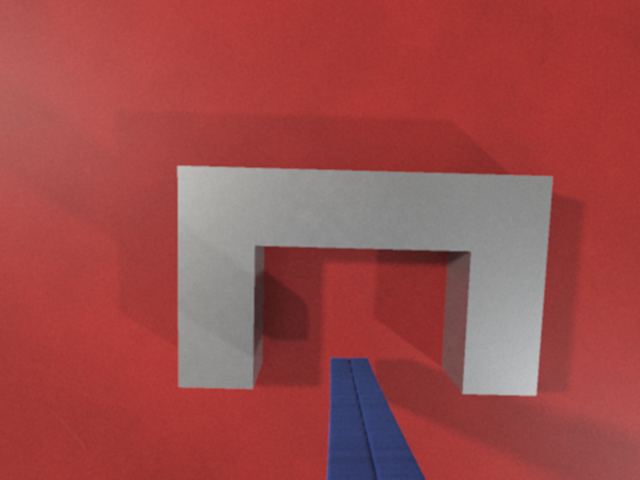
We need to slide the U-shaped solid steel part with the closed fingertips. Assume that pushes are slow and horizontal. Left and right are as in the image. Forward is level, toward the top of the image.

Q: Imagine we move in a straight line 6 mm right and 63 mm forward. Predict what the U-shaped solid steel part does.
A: It slides along with almost no turn.

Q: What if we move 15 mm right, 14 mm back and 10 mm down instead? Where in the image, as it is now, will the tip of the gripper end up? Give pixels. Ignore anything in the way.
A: [385, 399]

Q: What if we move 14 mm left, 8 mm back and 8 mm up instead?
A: [309, 411]

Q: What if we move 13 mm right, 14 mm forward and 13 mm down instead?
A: [380, 325]

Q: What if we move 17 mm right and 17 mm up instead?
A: [410, 401]
